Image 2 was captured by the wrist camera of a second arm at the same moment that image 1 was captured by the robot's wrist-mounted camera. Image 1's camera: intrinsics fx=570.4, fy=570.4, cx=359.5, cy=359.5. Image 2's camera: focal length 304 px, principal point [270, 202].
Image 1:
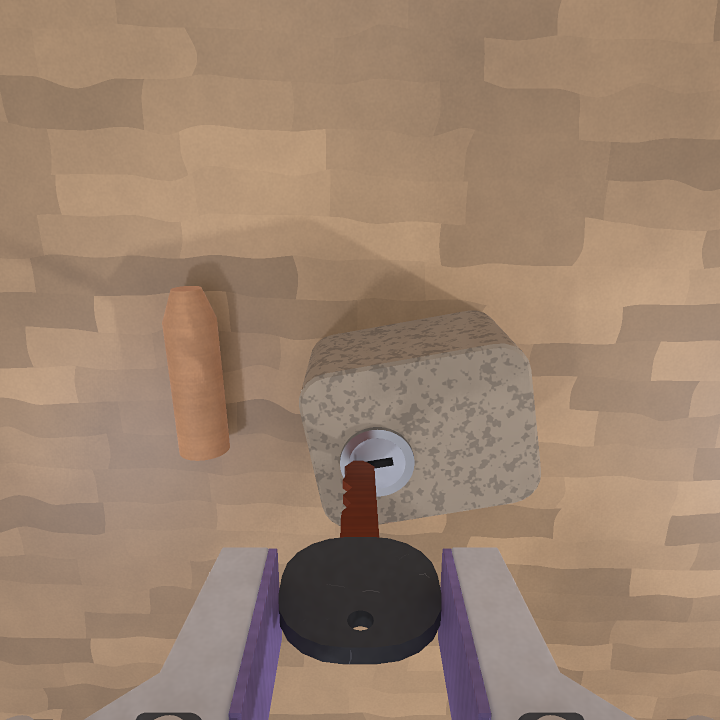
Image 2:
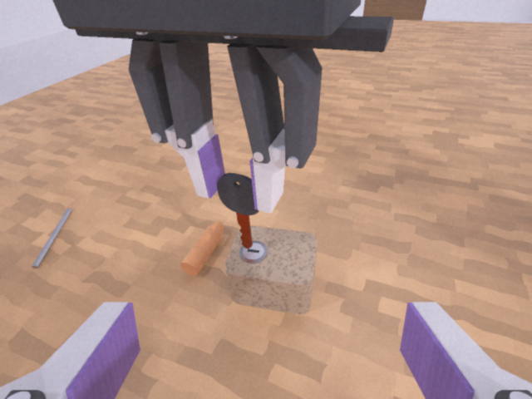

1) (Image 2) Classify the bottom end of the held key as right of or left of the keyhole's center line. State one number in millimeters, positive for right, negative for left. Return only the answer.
-4
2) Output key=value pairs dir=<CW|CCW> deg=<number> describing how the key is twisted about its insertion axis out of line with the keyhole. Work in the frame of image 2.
dir=CW deg=10
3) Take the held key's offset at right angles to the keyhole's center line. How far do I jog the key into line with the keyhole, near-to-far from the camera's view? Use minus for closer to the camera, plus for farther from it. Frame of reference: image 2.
-3 mm
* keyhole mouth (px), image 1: [377, 463]
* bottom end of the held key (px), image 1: [358, 464]
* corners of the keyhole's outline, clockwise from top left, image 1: [360, 462], [392, 457], [393, 465], [362, 470]
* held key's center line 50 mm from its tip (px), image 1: [360, 621]
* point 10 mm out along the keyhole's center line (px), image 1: [378, 485]
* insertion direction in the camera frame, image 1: [0.00, -0.31, 0.95]
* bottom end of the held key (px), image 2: [247, 247]
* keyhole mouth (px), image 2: [253, 251]
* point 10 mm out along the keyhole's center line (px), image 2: [252, 240]
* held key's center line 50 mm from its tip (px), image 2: [238, 185]
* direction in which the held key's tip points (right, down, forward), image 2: [0.04, 0.75, 0.66]
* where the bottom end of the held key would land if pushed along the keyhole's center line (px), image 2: [247, 248]
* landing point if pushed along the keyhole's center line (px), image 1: [358, 462]
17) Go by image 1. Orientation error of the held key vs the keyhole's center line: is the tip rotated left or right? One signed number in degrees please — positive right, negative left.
0
